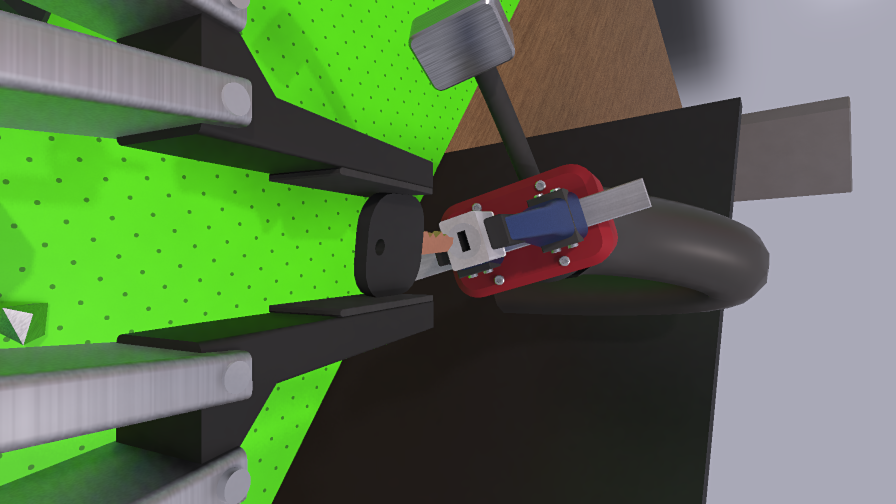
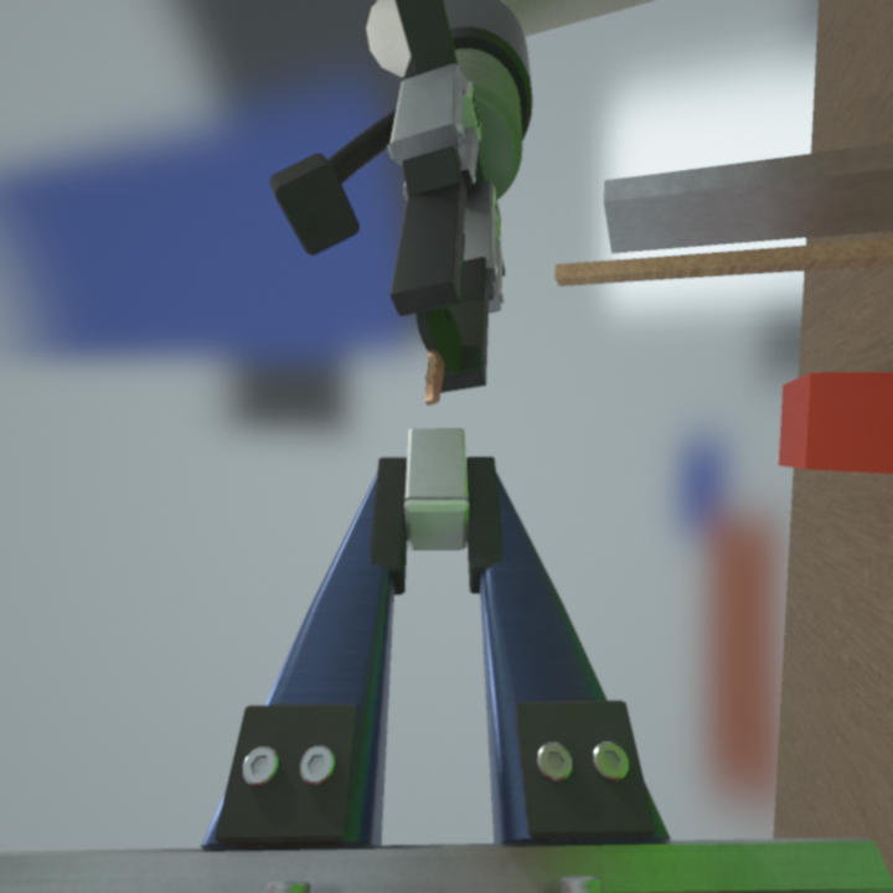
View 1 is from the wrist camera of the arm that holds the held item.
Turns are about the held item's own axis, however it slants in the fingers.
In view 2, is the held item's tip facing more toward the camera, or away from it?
Toward
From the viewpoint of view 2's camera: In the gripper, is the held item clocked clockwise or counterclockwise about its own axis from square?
Counterclockwise
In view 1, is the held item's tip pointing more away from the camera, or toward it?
Away
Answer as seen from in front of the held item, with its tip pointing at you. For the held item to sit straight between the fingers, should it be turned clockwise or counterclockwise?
Clockwise
